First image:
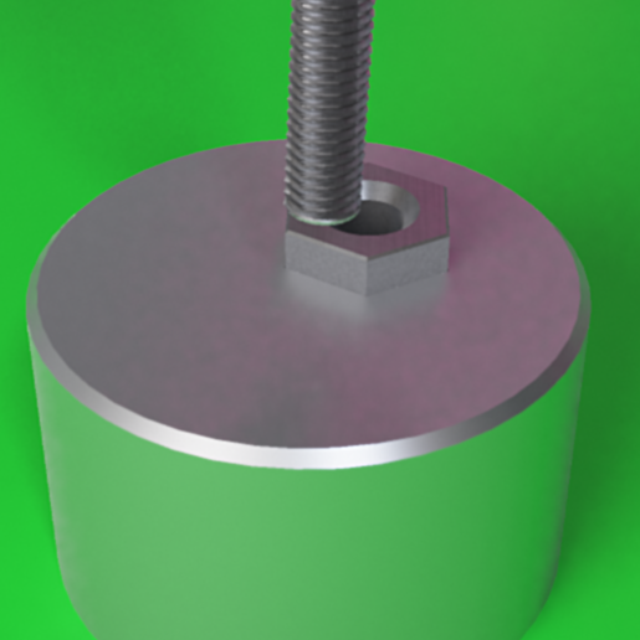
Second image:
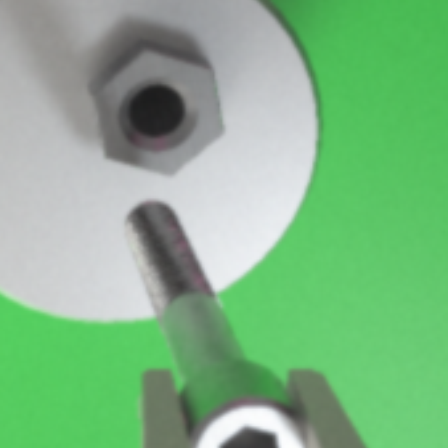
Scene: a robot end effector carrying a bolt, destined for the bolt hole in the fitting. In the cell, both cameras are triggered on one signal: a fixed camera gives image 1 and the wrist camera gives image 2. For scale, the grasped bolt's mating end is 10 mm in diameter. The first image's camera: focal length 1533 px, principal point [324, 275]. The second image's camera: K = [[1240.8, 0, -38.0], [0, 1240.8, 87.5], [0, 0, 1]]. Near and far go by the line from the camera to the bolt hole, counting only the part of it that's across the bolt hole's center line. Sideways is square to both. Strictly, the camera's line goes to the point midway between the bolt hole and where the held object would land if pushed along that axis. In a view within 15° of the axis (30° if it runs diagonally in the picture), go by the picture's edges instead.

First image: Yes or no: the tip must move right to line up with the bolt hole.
Yes
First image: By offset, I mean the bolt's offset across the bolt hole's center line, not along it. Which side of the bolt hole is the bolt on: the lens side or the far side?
the lens side
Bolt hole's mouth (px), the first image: [367, 207]
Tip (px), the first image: [322, 205]
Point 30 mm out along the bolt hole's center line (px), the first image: [372, 9]
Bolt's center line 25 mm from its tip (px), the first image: [332, 25]
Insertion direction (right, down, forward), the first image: [0.00, 0.82, 0.57]
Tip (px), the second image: [150, 224]
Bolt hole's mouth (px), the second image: [158, 115]
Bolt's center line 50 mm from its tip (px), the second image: [216, 376]
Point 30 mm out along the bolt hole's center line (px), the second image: [187, 183]
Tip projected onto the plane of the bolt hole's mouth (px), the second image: [142, 199]
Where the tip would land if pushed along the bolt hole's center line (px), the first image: [322, 271]
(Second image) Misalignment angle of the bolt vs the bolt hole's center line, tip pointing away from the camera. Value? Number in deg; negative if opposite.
0.2
